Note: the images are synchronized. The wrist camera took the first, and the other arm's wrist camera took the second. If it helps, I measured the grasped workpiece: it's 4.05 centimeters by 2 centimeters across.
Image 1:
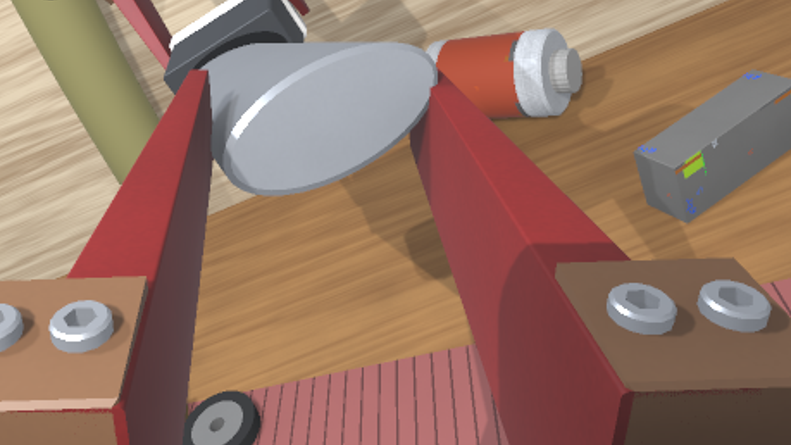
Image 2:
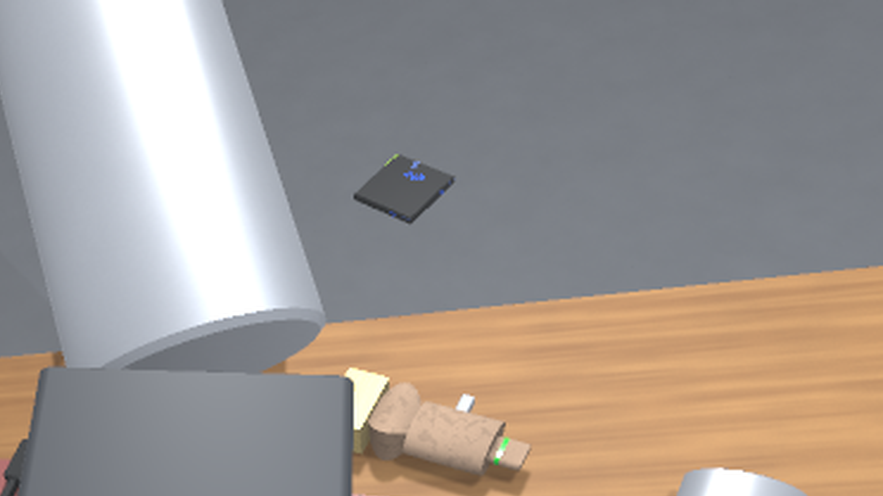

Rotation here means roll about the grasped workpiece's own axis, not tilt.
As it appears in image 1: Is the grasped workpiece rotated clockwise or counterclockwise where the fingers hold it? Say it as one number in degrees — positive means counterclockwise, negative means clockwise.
25
